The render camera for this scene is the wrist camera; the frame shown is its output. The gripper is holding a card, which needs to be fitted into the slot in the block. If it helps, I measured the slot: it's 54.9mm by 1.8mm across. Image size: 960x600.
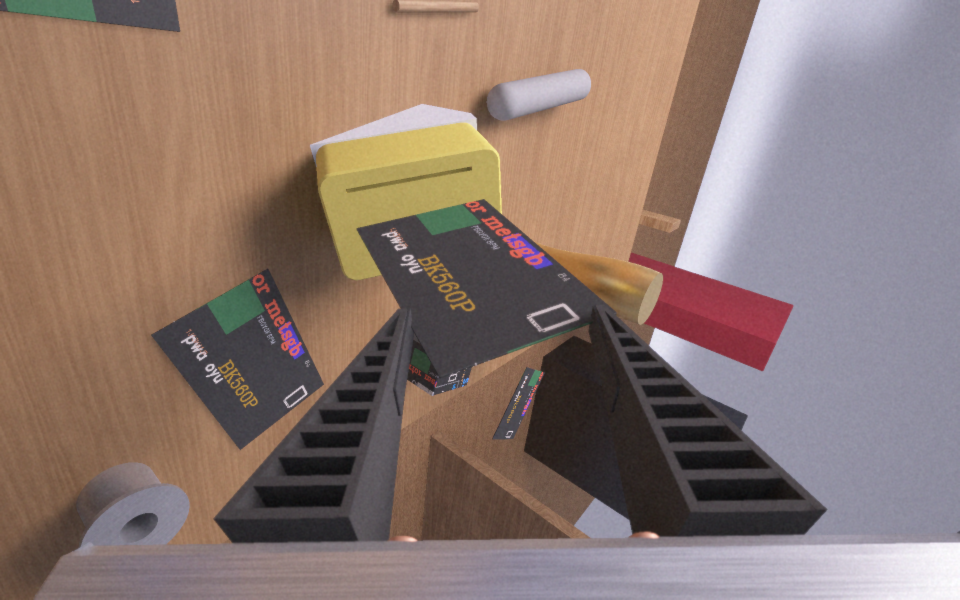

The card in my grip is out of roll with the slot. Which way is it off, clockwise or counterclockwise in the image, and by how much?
Clockwise, by 3°.
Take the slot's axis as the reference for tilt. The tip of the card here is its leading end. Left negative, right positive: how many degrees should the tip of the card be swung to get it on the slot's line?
8°
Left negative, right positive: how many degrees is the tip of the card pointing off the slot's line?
-8°
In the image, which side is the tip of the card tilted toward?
Left
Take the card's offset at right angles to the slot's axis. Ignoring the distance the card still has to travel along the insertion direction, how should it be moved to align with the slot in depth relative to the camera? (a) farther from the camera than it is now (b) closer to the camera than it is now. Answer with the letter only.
b
